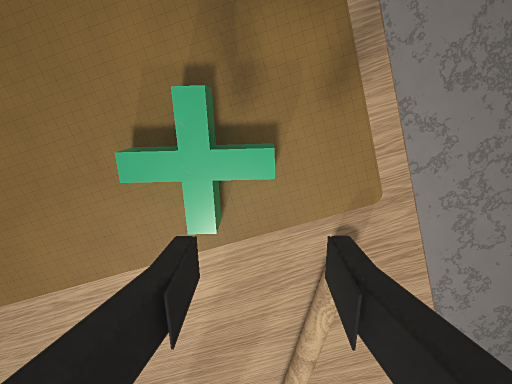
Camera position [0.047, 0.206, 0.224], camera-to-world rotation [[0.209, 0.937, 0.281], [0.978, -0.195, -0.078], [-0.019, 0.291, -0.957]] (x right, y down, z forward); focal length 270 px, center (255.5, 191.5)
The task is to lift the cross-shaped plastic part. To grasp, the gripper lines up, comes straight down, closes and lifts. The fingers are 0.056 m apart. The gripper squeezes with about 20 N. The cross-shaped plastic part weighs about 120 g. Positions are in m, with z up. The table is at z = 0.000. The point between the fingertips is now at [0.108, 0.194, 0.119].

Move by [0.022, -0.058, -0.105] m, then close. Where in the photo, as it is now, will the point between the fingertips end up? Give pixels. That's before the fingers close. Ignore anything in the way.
[199, 226]

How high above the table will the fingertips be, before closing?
0.014 m

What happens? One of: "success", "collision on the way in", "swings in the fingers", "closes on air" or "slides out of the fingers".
success
